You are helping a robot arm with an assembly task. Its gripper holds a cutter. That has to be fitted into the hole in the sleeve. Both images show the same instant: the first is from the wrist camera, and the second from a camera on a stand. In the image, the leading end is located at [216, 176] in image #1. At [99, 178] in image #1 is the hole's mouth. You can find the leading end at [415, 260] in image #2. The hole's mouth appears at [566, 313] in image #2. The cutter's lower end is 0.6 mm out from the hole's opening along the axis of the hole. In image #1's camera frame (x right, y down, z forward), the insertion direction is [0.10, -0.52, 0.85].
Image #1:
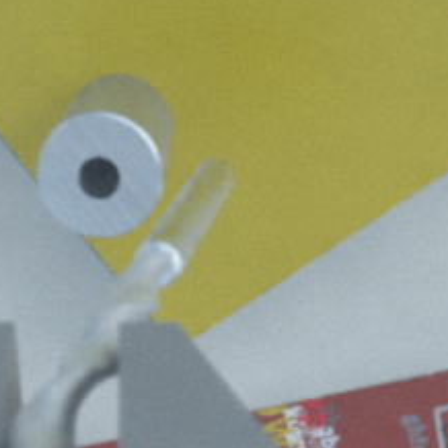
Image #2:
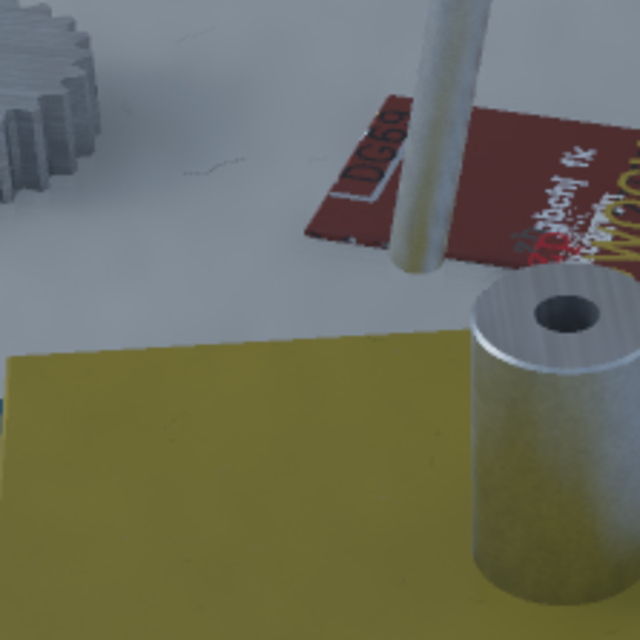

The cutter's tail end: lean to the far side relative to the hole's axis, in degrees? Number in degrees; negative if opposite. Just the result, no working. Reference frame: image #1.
3
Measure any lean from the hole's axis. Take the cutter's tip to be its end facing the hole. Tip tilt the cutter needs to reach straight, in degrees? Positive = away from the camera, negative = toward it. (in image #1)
+3°
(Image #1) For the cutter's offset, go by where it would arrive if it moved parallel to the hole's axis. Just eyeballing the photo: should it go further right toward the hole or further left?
It should go further left.
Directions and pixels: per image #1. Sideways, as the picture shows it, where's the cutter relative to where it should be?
Too far right
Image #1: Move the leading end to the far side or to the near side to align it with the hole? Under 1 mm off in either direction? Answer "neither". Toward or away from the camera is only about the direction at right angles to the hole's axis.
far side
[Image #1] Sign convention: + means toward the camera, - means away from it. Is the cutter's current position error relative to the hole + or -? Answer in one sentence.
The error is +.
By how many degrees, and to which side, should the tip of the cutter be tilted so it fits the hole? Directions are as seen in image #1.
10° to the left
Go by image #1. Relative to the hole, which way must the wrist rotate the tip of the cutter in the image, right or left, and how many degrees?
Left, 10 degrees
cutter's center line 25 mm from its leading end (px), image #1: [177, 235]
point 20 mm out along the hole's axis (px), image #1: [80, 223]
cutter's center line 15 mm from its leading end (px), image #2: [436, 138]
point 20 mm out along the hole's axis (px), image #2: [570, 134]
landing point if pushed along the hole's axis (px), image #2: [415, 264]
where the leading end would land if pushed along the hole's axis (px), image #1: [216, 175]
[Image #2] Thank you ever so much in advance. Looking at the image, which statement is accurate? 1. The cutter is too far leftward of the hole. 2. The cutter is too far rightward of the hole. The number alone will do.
1
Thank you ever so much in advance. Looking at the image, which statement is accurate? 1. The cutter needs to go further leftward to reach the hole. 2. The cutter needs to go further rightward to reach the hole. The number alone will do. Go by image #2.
2
